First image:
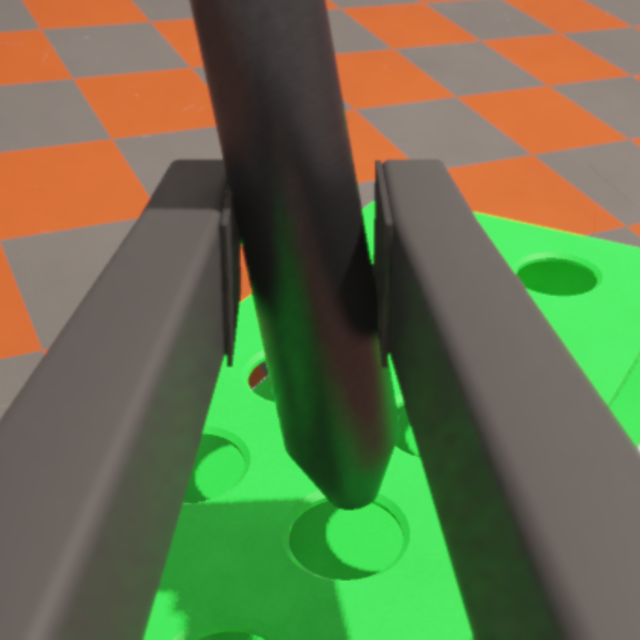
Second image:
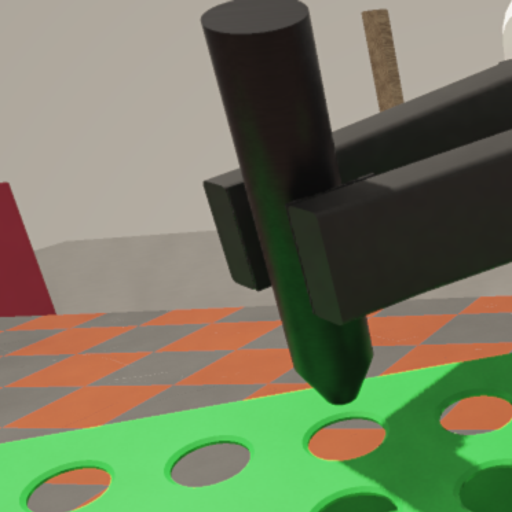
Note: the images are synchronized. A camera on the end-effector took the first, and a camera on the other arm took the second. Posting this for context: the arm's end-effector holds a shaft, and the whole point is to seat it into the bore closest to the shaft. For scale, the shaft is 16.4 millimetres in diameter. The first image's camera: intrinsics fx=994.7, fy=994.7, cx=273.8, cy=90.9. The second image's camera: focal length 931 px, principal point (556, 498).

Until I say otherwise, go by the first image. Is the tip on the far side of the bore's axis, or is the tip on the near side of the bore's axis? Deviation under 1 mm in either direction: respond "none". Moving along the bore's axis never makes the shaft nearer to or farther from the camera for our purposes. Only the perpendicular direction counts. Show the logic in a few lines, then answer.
The first image: tip at (353, 492), bore at (345, 531)
The second image: tip at (341, 394), bore at (345, 435)
Let g be the gap along the axis, d the offset away from the first image's camera, and s the offset to the right in the first image
s ≈ 1.4 mm
In the first image it looks 4.9 mm out along the axis: 0.74 g + 0.68 d = 4.9
In the second image it looks 8.5 mm out along the axis: 0.84 g - 0.26 d + 0.47 s = 8.5
Solving: g = 8.7 mm, d = -2.2 mm
Final answer: Near side

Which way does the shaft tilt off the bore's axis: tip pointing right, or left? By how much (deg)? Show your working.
Tip at (353, 492)
50 mm back along its center line: (289, 162)
If it were straight, that would be at (338, 164)
The difference has a component of 49.9 px left
At about 7.93 px/mm, that's 49.9 / 7.93 = 6.3 mm
Its back end leans asin(6.3 / 50) = 7° that way, so its tip points right
Final answer: Right, 7 deg

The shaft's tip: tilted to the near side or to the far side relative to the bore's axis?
Near side
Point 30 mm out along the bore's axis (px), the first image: (336, 353)
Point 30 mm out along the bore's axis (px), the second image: (313, 309)
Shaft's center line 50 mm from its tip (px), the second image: (290, 171)
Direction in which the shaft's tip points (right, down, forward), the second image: [0.01, 0.70, 0.72]
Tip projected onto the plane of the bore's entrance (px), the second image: (350, 428)
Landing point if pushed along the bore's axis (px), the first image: (355, 542)

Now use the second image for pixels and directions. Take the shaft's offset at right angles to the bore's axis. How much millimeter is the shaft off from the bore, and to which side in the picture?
1.2 mm to the right

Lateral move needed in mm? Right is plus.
-1.2 mm

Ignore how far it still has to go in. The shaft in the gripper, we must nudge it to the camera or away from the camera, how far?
To the camera, 2.3 mm.

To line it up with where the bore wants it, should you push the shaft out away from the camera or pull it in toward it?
Pull in
